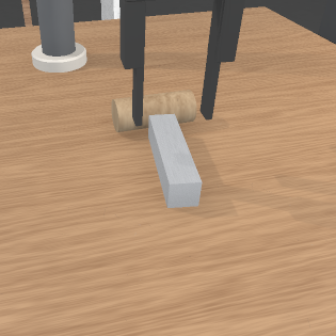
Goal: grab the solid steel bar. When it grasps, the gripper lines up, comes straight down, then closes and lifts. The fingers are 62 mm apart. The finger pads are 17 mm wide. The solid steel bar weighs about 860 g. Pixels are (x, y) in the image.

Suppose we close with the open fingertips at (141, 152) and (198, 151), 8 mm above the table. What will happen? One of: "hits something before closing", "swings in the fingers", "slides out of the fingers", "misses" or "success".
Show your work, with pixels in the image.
Way in: clear.
The fingers overlap it by 22 mm from their tips.
Width at the pads: 30 mm
Once gripped, the pads press on it head-on.
Weight: about 860 g
Center of mass: (171, 156), 17 mm horizontally from the middle of where it's gripped
The pads can hold that.
Answer: success
